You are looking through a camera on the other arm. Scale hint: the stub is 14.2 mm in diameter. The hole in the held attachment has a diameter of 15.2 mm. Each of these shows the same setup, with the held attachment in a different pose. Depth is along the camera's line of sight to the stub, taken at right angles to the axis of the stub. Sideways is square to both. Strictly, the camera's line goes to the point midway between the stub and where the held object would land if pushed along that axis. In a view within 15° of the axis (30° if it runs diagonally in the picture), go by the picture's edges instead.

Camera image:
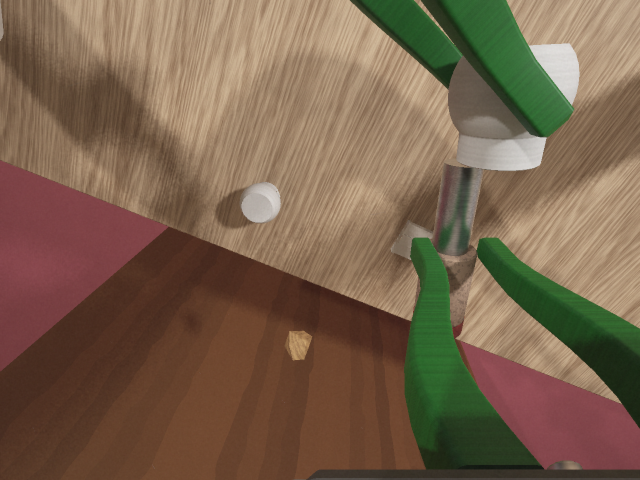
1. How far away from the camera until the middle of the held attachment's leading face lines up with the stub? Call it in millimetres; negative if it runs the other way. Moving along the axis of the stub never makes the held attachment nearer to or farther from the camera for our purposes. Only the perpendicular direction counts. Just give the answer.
7.7
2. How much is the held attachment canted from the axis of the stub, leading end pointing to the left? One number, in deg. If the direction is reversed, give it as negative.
-2
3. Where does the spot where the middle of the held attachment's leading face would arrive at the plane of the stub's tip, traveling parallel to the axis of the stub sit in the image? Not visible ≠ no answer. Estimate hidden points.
[494, 170]

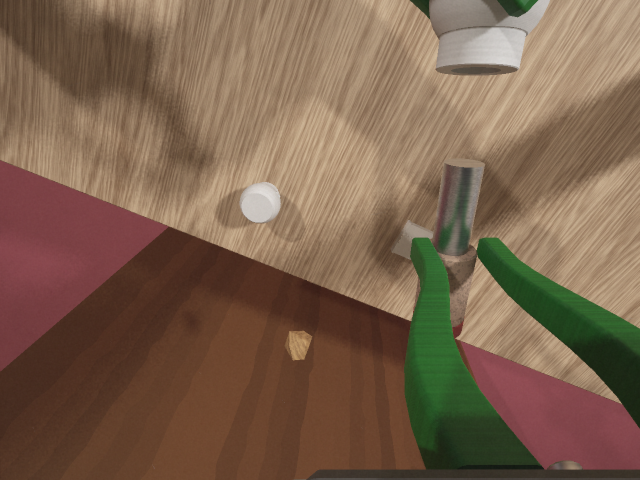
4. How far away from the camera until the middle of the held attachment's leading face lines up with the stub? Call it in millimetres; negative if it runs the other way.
0.9
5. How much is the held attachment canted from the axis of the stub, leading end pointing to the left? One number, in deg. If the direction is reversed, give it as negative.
0
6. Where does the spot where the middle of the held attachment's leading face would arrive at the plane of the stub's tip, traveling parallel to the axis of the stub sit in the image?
[460, 163]

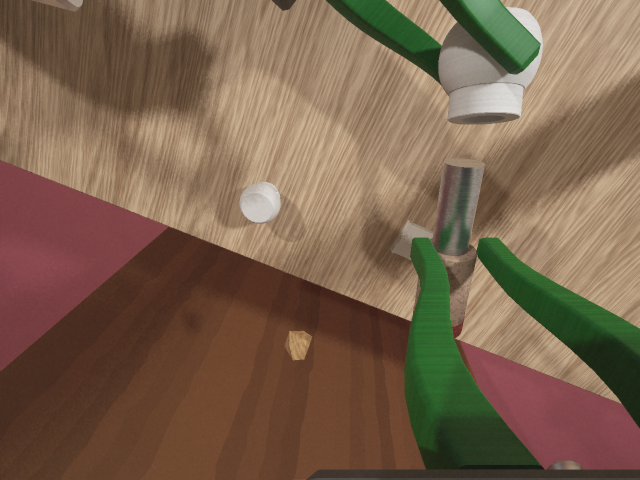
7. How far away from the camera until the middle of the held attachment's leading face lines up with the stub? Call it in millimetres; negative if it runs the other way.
-14.7
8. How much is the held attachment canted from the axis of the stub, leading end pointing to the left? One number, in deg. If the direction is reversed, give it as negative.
-6
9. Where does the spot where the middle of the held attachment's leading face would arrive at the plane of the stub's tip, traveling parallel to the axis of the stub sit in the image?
[476, 155]

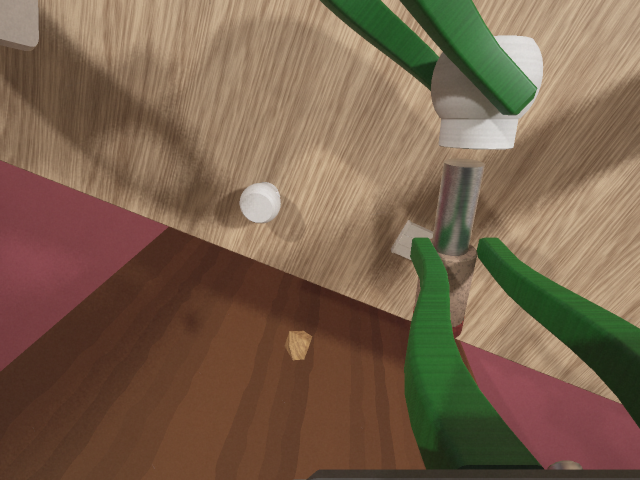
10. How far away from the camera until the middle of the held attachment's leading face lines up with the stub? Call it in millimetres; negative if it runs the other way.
-3.5
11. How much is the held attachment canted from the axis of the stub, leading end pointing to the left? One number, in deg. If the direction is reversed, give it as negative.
-2
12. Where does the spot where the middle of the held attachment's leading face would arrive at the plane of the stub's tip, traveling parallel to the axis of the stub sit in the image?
[471, 161]

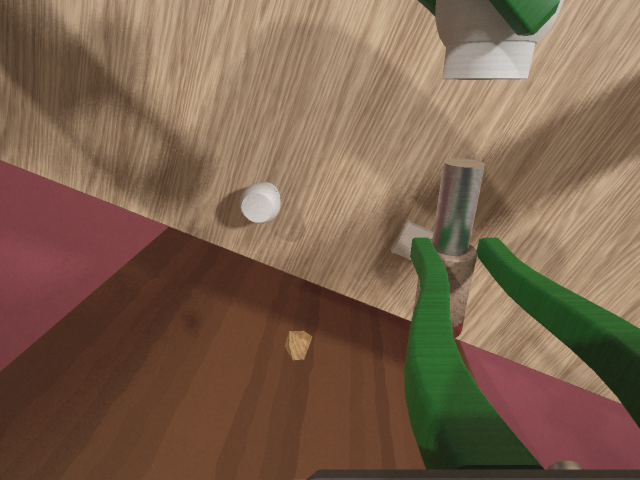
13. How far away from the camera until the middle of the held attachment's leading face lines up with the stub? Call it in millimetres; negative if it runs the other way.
3.1
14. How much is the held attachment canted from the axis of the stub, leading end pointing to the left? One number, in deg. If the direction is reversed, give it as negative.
0
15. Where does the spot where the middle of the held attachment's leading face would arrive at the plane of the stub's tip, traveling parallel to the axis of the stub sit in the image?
[468, 165]

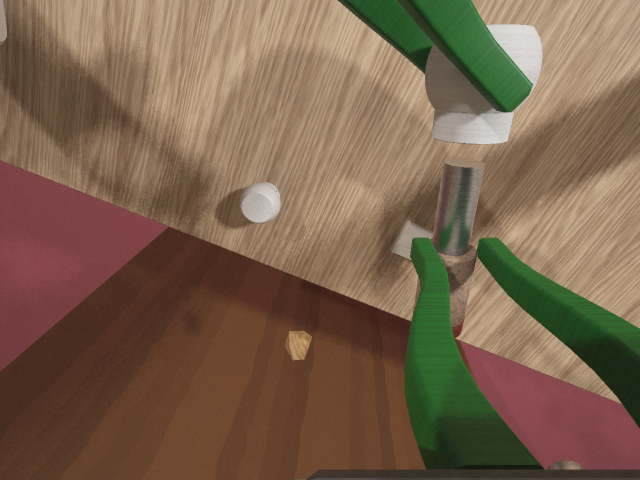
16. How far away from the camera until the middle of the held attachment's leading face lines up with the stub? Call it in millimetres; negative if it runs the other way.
0.0
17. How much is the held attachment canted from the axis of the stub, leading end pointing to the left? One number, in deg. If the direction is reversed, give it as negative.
0
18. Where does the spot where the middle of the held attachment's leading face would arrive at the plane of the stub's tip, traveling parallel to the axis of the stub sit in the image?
[464, 162]

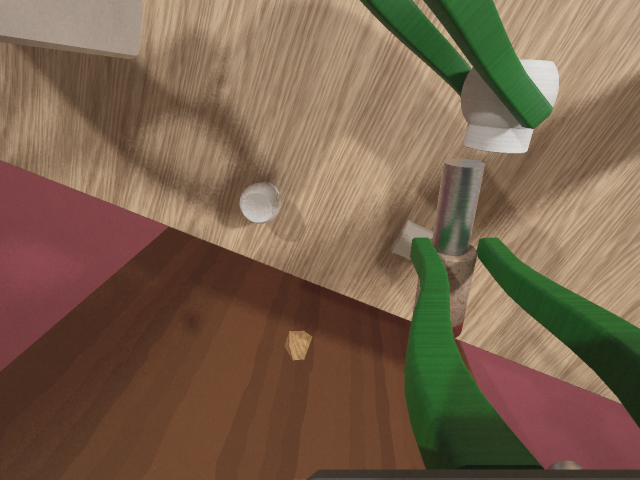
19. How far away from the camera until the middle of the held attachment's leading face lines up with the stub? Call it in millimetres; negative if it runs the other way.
-31.0
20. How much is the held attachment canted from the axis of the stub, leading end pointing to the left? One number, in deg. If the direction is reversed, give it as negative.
2
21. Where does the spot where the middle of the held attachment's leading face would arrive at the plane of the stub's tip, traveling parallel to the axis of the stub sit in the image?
[493, 149]

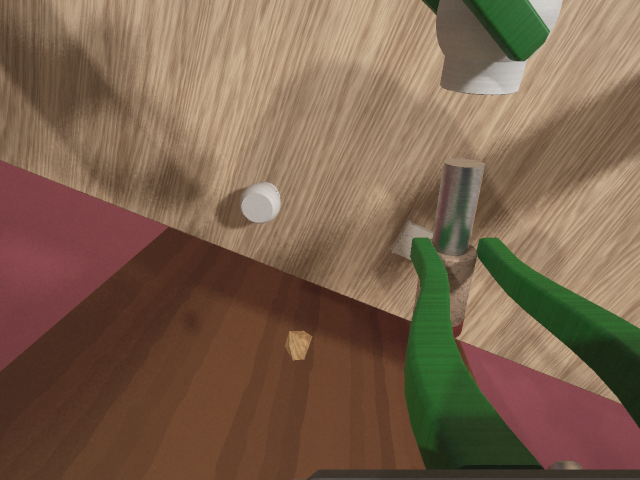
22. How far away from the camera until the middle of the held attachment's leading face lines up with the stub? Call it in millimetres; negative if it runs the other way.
-4.0
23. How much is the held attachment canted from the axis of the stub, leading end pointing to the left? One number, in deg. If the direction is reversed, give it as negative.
3
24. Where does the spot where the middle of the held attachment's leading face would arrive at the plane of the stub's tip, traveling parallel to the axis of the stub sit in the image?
[465, 160]
